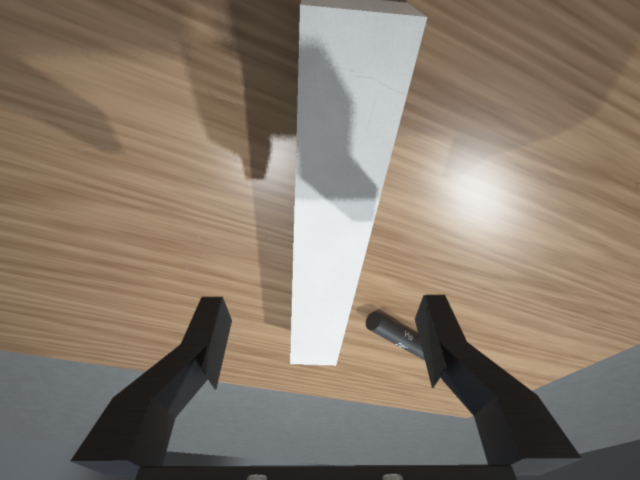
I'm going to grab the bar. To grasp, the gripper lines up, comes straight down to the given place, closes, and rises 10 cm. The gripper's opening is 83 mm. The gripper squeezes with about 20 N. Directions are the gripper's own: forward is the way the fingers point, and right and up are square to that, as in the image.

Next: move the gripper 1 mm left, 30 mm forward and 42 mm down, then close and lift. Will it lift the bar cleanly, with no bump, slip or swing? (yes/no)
no

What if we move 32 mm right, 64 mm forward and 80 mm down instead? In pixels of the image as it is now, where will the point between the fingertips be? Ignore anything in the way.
[365, 295]

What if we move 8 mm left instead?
[303, 308]

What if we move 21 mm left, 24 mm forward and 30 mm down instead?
[285, 302]

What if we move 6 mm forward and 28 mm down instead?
[324, 328]
